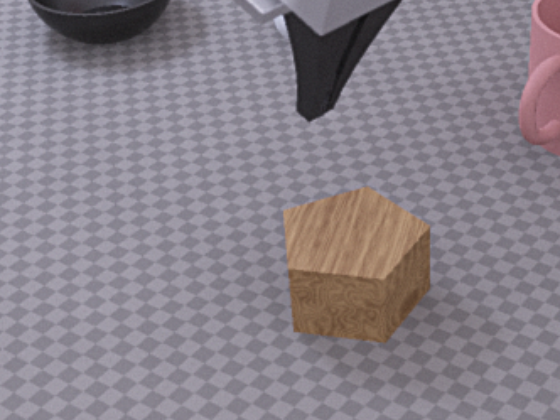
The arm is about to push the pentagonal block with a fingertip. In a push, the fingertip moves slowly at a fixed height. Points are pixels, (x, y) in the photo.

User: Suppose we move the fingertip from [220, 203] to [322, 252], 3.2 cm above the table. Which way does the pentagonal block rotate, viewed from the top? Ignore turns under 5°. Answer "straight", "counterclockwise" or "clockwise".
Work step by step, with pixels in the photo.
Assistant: In the photo, it goes mostly right.
The center of mass is at [352, 264]. Projected to the push's height, it's at [351, 248].
The push's line passes below the center of mass.
Pushing right, below the center of mass, turns it counterclockwise.
Answer: counterclockwise
